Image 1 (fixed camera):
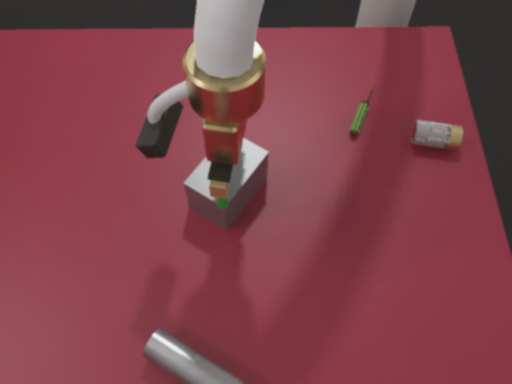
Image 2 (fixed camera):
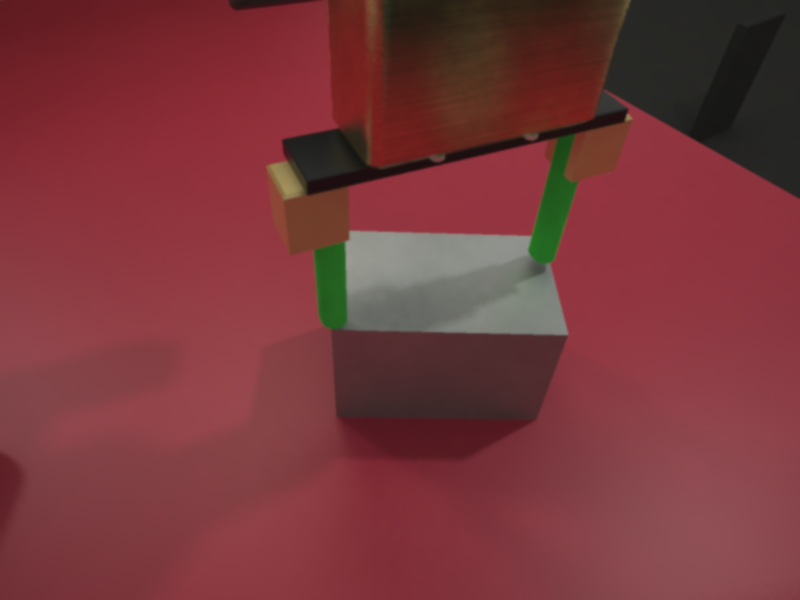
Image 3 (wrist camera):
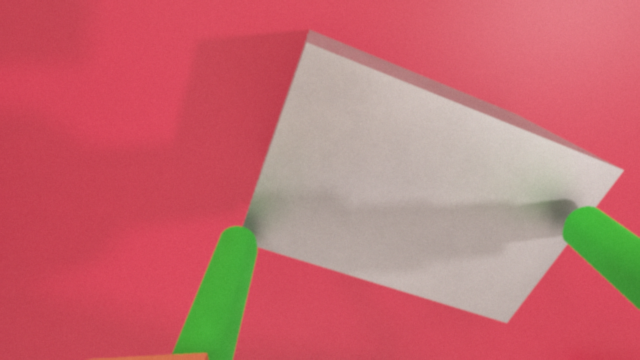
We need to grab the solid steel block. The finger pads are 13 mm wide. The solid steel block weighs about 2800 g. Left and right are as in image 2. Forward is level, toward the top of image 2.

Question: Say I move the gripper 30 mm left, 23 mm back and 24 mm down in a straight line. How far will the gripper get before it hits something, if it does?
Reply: About 9 mm
